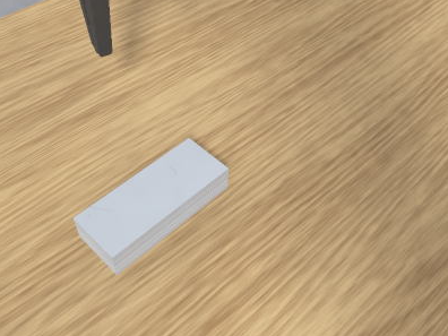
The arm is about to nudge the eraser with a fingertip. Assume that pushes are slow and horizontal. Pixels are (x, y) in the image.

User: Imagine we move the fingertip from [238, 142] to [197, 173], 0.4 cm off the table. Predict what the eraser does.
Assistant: It slides along with almost no turn.
